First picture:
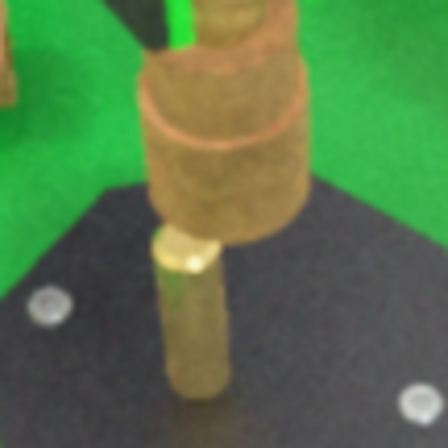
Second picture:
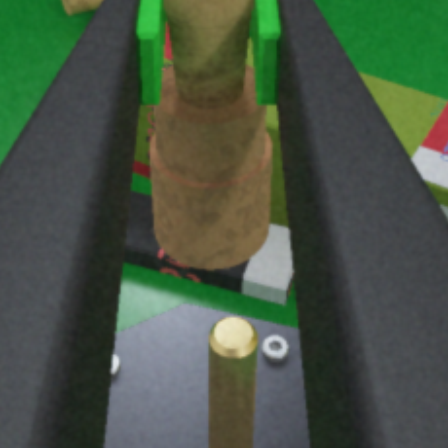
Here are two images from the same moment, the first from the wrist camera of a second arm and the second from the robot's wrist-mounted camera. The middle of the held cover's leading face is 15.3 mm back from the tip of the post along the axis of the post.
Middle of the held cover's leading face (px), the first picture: (228, 182)
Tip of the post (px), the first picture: (185, 239)
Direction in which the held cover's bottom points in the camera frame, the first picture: [0.06, 0.61, 0.79]
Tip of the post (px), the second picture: (233, 332)
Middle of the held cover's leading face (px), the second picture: (211, 226)
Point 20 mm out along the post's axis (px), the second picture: (236, 232)
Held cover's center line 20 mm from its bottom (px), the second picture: (210, 116)
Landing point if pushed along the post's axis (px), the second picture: (211, 300)
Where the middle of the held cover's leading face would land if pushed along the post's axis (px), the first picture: (235, 269)

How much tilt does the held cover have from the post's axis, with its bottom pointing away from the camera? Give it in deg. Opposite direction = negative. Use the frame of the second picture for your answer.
1

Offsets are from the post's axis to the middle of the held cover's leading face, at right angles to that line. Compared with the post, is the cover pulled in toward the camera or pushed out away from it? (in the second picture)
Pushed out

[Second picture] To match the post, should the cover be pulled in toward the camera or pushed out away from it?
Pulled in

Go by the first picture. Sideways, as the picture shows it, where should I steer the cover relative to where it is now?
Further left

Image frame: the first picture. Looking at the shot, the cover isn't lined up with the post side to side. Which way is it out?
Right
